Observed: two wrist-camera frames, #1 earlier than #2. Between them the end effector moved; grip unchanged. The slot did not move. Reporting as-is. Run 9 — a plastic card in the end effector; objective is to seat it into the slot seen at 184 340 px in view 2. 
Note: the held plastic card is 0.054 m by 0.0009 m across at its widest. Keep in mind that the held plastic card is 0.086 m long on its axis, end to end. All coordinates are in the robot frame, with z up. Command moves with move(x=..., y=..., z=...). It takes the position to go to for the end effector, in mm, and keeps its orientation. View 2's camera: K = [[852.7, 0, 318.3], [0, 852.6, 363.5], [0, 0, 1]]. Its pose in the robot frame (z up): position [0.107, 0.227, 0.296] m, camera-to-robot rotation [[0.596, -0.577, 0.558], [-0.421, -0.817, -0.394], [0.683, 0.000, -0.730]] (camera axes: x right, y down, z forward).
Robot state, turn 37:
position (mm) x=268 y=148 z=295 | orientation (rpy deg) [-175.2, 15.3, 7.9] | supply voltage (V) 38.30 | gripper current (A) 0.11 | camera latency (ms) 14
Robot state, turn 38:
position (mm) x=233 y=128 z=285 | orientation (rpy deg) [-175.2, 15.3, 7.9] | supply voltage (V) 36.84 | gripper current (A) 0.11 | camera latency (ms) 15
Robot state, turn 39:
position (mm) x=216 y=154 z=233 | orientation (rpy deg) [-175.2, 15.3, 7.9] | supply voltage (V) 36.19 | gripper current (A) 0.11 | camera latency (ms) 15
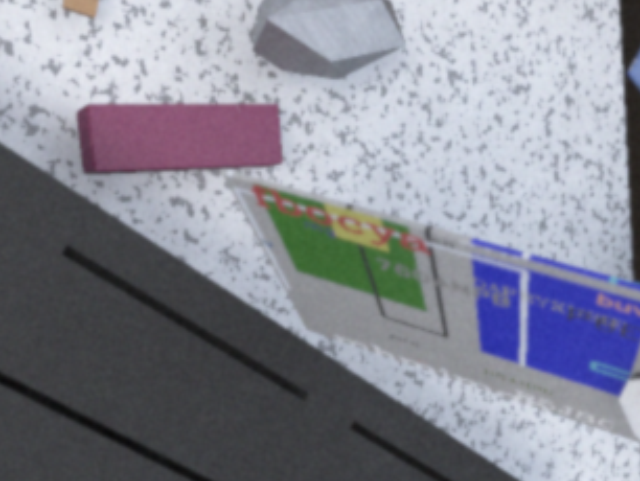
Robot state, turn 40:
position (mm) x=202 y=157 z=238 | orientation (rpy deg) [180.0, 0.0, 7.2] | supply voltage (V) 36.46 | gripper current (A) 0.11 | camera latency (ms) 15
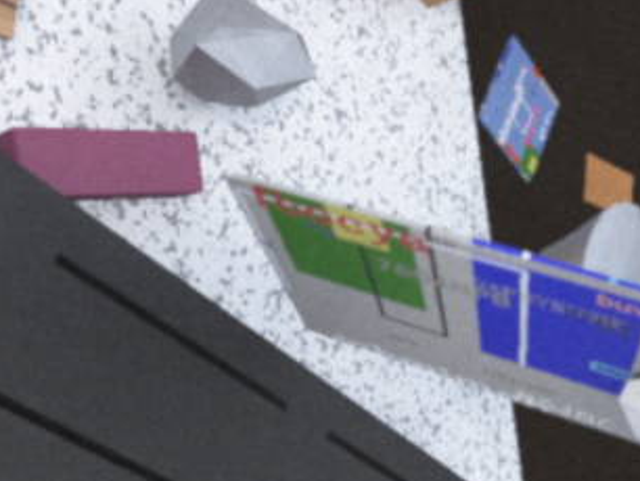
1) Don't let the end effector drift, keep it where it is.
move(x=202, y=157, z=238)

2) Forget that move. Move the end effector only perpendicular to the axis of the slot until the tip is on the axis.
move(x=189, y=150, z=238)
